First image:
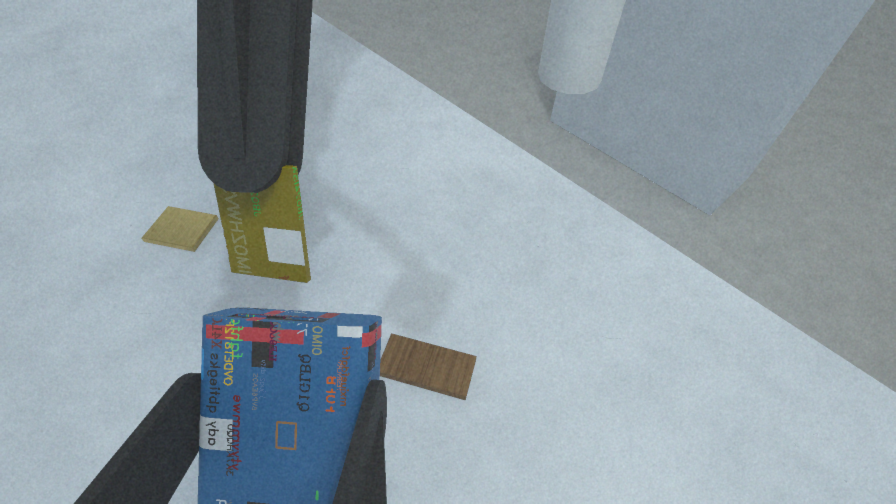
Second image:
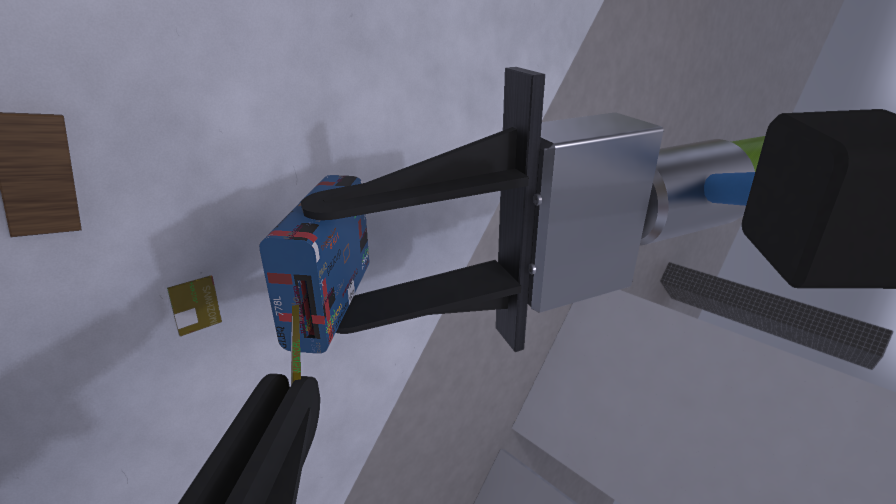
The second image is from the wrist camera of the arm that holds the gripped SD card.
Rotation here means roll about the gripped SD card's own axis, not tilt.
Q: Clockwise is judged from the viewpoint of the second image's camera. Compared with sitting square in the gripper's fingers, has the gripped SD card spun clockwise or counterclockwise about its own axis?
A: clockwise

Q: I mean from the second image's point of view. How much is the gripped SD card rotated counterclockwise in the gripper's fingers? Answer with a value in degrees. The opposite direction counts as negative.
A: -9

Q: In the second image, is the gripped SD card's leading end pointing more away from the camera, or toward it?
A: away

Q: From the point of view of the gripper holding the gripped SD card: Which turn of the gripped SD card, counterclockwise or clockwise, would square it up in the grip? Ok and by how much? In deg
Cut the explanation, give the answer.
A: counterclockwise, 9°

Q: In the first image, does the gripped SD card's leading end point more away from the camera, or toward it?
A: away
